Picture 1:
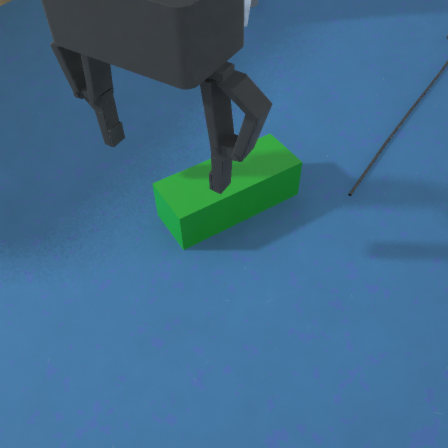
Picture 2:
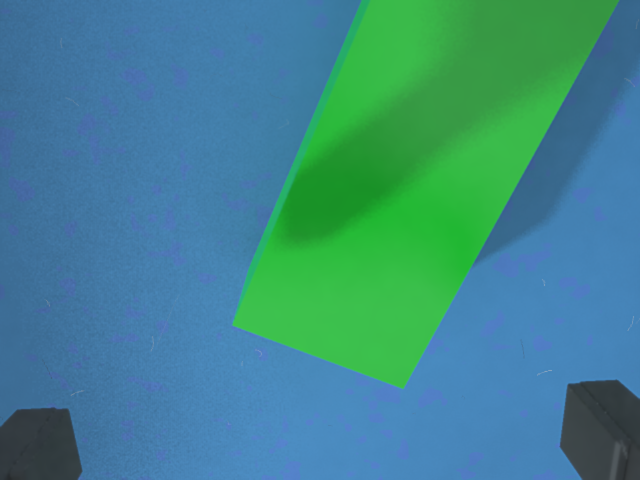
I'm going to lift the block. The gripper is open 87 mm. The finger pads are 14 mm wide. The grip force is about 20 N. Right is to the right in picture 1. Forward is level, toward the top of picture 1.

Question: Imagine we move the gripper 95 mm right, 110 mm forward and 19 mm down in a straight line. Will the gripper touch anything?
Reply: No.
